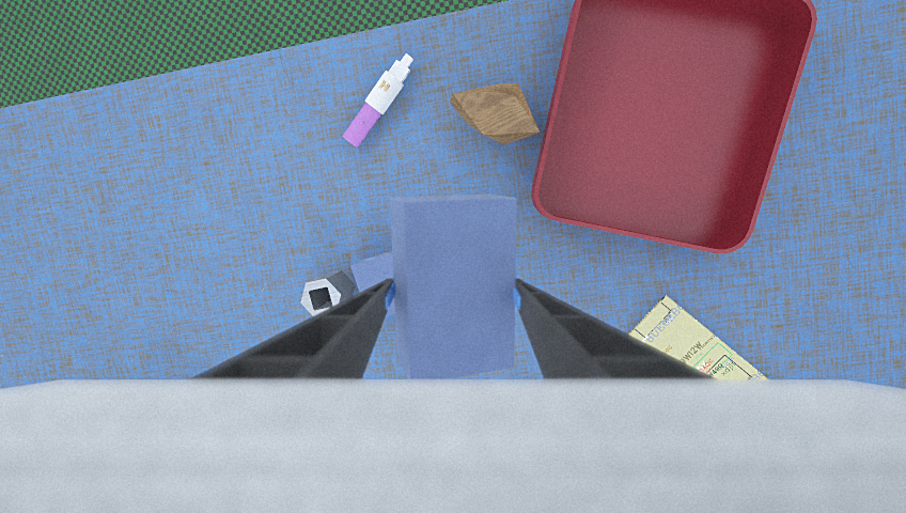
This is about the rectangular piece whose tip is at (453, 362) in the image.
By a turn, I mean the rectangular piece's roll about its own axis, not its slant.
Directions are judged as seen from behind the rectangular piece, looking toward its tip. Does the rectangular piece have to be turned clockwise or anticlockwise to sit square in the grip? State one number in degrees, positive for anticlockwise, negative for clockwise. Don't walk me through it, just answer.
-18
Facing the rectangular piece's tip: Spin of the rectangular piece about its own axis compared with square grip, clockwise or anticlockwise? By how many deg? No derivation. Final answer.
18 degrees clockwise
